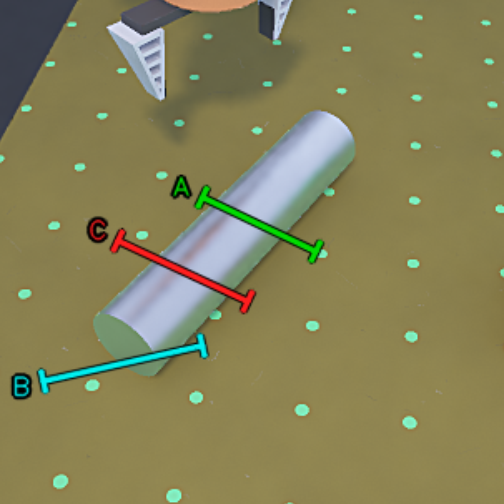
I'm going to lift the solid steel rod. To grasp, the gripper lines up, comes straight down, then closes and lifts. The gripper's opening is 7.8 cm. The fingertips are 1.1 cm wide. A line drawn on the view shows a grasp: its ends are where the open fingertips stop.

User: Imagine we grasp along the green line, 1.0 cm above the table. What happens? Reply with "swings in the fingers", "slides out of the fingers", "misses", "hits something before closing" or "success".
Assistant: swings in the fingers
